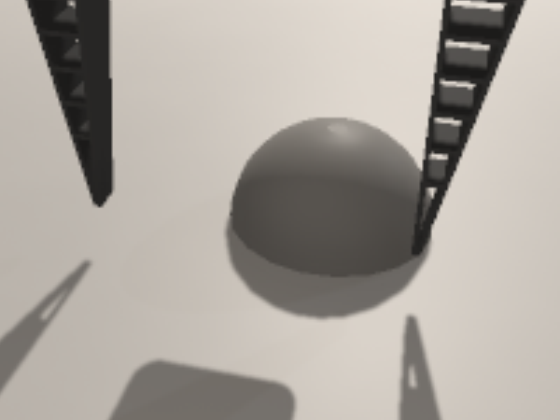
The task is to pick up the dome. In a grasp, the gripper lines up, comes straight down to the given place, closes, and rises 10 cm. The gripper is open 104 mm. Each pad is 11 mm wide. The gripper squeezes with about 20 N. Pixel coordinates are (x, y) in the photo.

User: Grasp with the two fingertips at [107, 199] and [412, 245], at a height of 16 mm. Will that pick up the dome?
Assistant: No.
